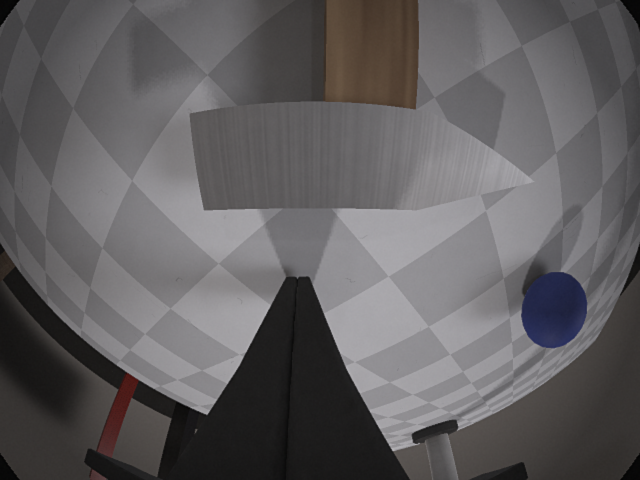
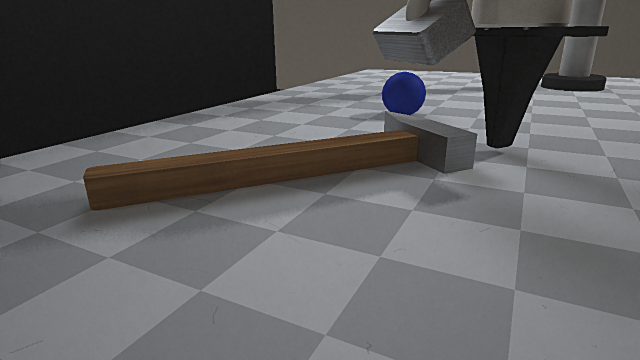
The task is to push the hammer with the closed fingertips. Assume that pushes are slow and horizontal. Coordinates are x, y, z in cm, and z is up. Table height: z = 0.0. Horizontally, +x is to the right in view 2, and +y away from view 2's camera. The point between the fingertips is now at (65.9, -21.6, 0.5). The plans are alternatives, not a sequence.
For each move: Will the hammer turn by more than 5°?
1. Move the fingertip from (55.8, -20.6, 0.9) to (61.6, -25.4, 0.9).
No.
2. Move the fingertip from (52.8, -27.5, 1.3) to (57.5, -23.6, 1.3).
Yes.
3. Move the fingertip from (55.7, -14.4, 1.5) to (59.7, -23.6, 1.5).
Yes.
